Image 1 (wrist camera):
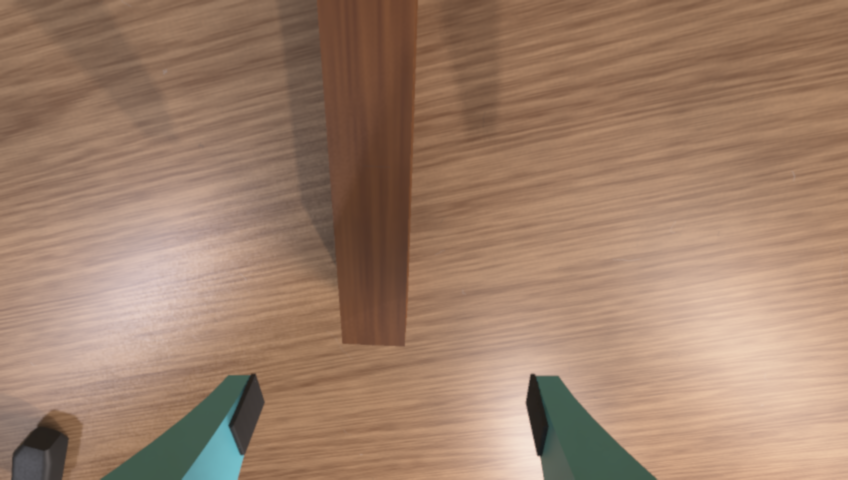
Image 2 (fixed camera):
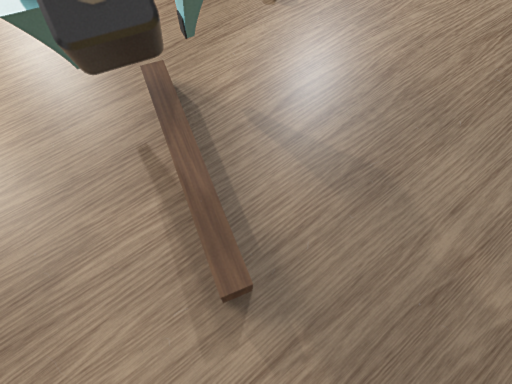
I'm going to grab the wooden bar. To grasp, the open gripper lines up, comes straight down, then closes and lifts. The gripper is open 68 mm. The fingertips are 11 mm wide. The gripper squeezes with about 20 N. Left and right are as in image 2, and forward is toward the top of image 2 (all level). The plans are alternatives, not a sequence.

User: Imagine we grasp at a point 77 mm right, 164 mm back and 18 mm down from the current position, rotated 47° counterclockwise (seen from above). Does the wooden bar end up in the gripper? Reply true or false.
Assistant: false

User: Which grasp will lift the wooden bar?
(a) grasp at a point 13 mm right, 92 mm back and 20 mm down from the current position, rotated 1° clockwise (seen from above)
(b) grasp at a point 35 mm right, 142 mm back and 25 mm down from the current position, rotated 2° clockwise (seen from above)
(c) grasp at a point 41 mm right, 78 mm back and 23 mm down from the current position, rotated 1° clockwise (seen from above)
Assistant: (c)

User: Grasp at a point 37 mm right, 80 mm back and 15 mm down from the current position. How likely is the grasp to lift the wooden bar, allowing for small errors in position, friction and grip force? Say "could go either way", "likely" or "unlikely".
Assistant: could go either way
